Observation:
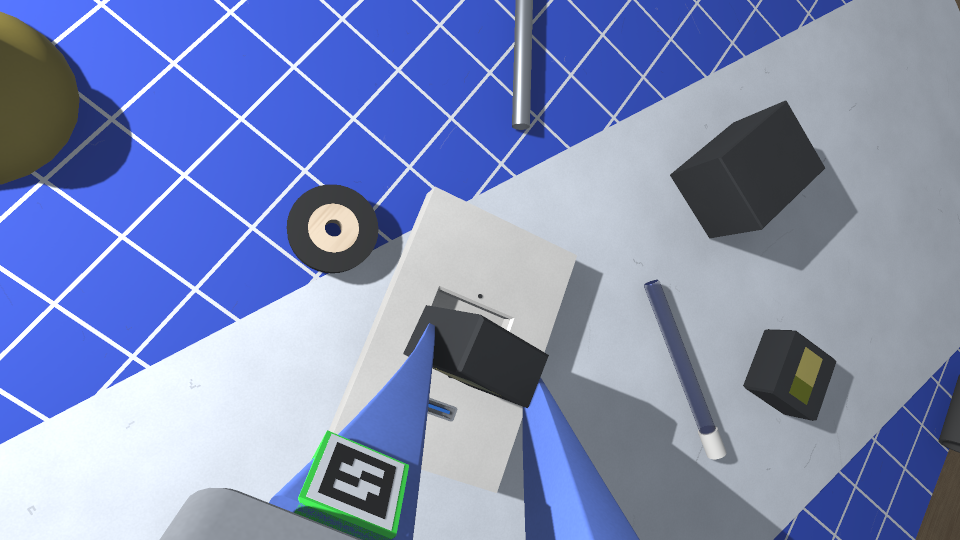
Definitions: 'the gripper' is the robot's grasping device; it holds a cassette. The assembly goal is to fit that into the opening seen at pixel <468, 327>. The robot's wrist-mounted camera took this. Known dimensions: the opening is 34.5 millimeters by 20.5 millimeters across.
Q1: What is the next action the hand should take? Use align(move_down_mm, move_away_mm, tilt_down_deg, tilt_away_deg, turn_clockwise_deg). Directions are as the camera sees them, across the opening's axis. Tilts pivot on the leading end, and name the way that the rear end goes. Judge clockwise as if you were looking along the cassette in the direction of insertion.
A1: align(-9.1, 12.8, -2, -17, -4)
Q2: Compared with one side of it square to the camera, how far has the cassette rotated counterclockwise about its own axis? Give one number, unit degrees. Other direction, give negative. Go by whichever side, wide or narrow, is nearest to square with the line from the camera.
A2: -9.7
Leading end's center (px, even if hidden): [447, 346]
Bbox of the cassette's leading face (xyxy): [405, 308, 484, 382]
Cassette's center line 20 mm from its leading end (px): [477, 355]
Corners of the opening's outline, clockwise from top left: [440, 289], [511, 319], [495, 364], [422, 335]
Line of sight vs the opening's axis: 18.5°
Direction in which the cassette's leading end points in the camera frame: [-0.58, -0.02, 0.81]
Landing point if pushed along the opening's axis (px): [435, 343]
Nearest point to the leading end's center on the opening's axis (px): [481, 328]
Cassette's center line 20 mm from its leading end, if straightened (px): [462, 350]
